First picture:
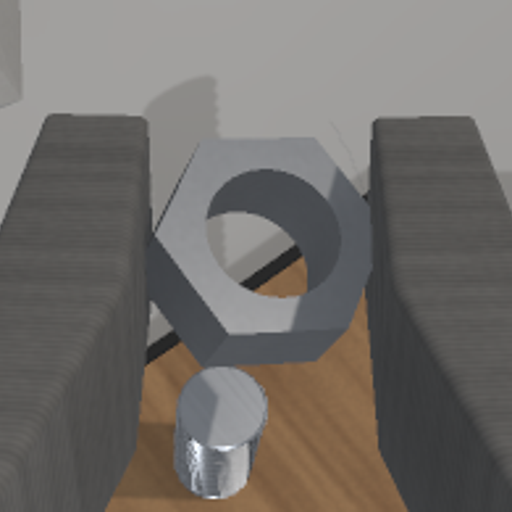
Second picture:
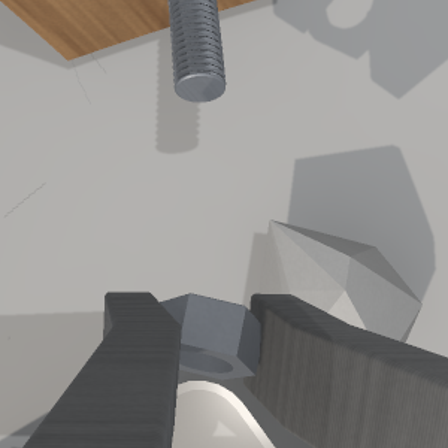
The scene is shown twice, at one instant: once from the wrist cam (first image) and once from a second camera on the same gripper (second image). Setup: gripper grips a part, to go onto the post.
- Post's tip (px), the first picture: (222, 406)
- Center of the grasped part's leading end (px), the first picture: (244, 272)
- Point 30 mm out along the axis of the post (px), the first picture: (236, 326)
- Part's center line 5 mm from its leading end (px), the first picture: (261, 249)
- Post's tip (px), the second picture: (200, 89)
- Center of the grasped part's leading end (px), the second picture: (211, 314)
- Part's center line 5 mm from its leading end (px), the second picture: (206, 342)
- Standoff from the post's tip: 44.0 mm
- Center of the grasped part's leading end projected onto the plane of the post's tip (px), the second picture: (200, 90)
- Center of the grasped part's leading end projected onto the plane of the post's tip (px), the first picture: (222, 404)
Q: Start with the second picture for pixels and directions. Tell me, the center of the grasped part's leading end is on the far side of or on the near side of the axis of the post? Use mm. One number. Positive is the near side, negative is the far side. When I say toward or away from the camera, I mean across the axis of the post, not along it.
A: -0.2
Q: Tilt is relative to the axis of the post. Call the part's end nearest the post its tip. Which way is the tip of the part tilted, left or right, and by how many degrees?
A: Right, 13 degrees
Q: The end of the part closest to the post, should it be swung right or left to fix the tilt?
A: It should be swung left.
